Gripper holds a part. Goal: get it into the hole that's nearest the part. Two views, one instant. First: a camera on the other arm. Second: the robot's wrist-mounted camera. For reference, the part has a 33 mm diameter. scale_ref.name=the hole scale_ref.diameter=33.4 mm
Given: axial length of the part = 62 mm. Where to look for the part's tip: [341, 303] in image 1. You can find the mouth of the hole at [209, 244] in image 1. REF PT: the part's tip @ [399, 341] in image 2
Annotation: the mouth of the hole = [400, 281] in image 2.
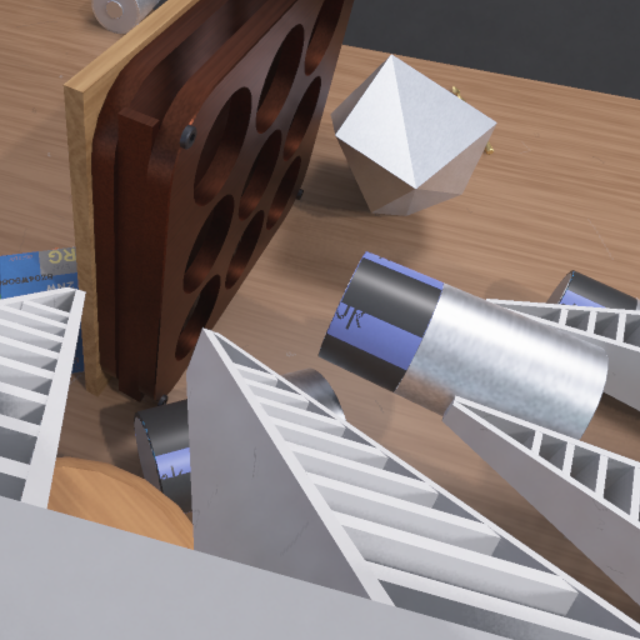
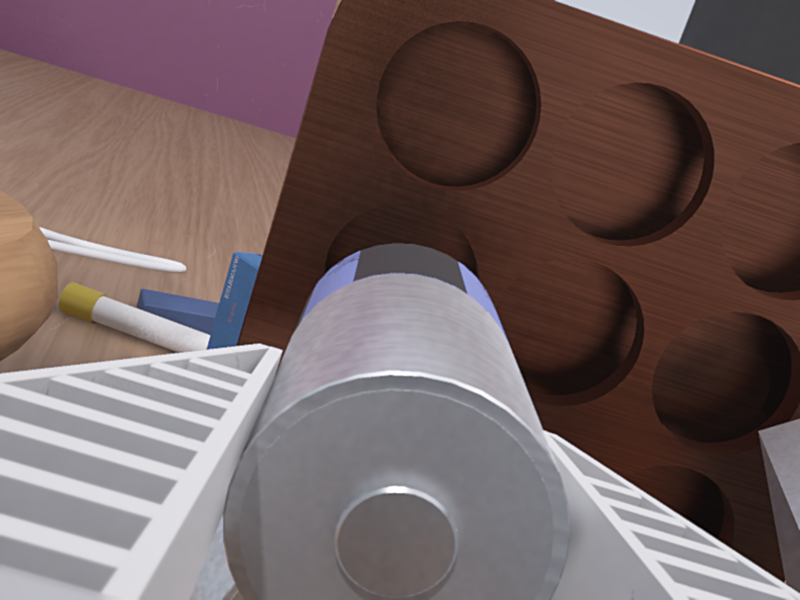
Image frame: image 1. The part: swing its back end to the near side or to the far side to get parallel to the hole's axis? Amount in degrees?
0 degrees
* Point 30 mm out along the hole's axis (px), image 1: [301, 285]
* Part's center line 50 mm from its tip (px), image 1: [527, 386]
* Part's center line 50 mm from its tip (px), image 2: [397, 483]
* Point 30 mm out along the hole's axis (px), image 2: [399, 320]
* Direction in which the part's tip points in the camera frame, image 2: [0.00, -0.26, 0.97]
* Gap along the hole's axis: 42 mm
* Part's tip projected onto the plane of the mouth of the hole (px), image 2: [400, 281]
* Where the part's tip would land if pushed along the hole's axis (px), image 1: [209, 244]
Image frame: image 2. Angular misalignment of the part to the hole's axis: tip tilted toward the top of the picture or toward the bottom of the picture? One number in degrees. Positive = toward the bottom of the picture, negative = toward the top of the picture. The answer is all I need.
0
